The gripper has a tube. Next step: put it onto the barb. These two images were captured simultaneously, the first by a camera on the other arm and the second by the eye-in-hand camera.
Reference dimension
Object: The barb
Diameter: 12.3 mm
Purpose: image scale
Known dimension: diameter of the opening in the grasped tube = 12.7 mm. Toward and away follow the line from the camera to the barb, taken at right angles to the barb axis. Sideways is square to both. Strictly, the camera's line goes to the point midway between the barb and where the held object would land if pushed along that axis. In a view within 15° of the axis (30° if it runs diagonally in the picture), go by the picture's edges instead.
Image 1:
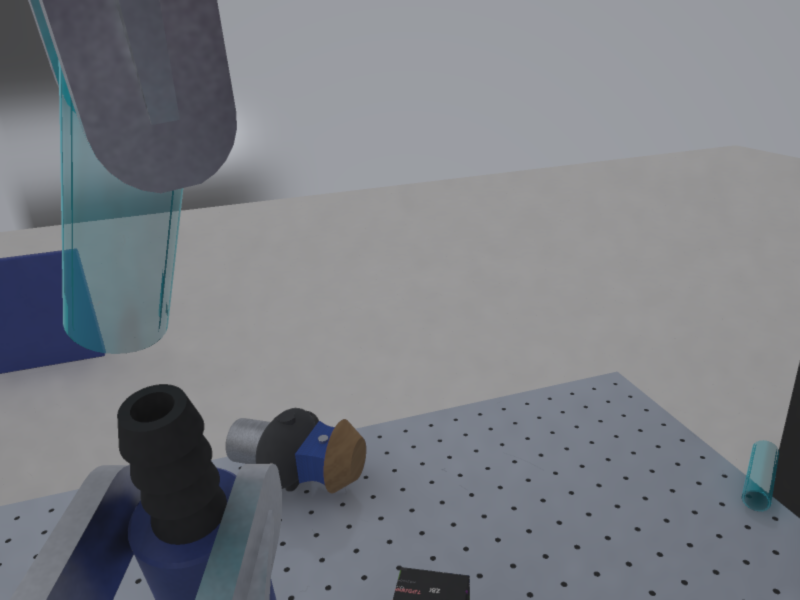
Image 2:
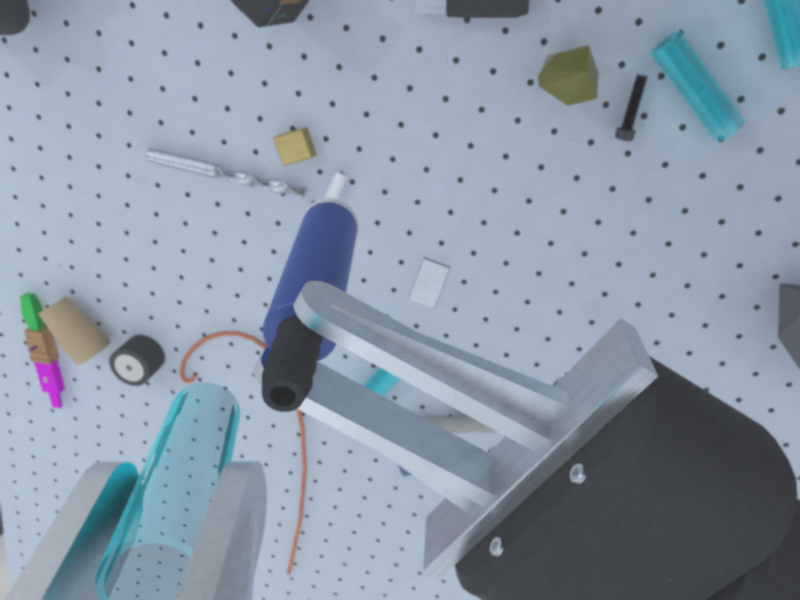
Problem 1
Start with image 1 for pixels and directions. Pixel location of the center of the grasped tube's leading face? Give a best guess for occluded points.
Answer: (117, 321)
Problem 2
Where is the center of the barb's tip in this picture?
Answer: (152, 406)
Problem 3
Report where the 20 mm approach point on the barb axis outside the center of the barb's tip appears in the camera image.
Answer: (112, 293)
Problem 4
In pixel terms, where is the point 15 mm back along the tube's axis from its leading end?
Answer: (121, 244)
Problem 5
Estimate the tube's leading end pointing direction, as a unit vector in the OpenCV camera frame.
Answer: [-0.30, 0.77, 0.56]
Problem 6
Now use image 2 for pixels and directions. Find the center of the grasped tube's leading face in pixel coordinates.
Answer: (205, 413)
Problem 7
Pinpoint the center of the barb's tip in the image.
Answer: (282, 396)
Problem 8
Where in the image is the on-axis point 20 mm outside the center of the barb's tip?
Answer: (264, 461)
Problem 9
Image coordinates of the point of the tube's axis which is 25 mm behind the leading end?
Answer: (186, 474)
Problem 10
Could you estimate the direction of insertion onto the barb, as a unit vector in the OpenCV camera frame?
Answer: [0.01, -0.52, 0.86]
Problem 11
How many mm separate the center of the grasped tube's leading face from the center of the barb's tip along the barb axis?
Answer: 5.2 mm
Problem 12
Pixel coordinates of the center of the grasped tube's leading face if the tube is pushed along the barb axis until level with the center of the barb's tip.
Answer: (212, 397)
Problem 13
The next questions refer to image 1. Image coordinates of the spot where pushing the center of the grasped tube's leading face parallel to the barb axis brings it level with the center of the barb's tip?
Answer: (126, 347)
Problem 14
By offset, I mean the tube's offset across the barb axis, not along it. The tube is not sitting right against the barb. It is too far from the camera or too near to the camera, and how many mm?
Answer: Too far from the camera, by 16.3 mm.
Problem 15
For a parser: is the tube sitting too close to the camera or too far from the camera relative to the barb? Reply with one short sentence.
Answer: It is too far from the camera.
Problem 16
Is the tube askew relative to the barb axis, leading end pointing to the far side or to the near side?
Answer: Far side
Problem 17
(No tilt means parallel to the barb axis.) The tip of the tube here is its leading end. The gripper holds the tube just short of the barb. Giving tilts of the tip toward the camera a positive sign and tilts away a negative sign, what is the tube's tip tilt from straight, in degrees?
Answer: -10.7°
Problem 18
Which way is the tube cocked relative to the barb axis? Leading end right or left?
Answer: Left
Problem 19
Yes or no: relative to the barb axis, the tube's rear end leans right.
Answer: Yes
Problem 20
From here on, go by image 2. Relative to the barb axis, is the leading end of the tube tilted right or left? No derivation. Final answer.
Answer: Left
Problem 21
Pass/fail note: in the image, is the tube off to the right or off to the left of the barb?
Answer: Off to the left
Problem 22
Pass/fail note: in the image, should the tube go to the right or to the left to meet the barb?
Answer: To the right
